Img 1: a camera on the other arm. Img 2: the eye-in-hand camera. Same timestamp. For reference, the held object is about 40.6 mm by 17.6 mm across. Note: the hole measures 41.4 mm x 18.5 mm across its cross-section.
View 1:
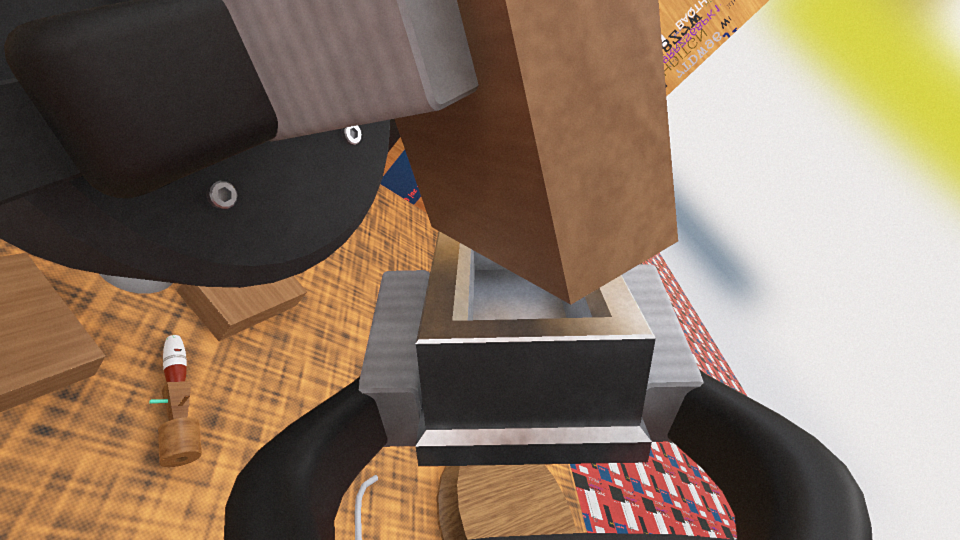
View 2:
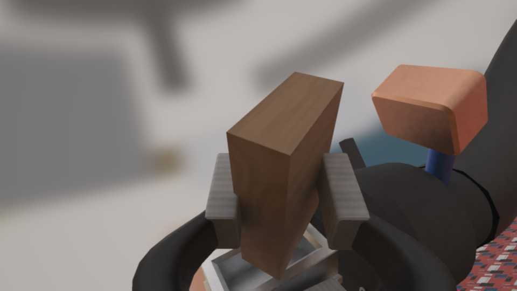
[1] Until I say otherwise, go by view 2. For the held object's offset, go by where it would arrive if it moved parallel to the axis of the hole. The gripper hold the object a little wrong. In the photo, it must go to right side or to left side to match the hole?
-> Left side
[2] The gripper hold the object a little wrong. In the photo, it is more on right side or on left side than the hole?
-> Right side
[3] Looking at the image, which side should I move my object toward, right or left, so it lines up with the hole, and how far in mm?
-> Left, 9 mm
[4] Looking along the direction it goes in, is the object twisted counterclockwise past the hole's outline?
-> Yes.
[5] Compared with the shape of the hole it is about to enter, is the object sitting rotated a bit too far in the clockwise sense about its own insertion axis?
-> No
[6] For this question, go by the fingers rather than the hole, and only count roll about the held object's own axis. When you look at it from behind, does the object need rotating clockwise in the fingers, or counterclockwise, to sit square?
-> counterclockwise
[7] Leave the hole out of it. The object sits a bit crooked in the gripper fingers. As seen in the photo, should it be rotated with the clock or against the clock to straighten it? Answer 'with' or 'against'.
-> against
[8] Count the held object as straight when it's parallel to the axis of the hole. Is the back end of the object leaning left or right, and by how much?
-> Right, 6°
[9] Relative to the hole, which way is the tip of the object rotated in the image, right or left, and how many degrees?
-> Left, 6 degrees
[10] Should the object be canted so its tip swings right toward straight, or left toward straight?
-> Right
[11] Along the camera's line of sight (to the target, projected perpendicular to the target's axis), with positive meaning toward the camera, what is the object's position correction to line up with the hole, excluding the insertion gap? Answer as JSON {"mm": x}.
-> {"mm": 5}
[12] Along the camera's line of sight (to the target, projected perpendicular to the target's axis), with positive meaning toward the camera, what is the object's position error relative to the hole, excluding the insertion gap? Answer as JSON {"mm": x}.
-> {"mm": -5}
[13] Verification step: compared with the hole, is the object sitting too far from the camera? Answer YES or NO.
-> YES
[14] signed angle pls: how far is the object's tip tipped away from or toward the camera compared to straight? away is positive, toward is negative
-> +12°
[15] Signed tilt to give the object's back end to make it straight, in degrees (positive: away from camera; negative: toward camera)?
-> +12°
